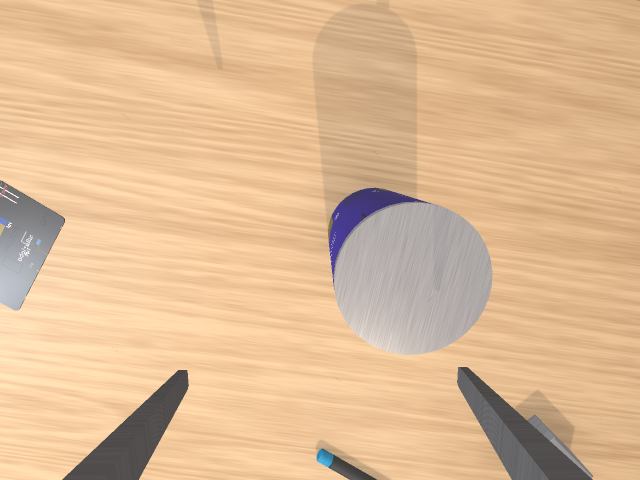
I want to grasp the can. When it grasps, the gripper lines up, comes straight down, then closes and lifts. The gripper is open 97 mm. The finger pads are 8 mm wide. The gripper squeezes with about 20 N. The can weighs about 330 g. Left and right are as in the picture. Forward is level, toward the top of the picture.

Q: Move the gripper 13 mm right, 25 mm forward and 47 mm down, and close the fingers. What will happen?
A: A finger hits the can on the way in.

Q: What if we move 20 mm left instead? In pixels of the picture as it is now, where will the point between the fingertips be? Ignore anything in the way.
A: [267, 376]

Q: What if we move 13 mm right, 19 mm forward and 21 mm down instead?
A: [355, 304]

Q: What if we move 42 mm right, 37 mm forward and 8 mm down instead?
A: [439, 270]

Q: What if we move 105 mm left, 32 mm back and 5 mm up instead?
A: [32, 464]
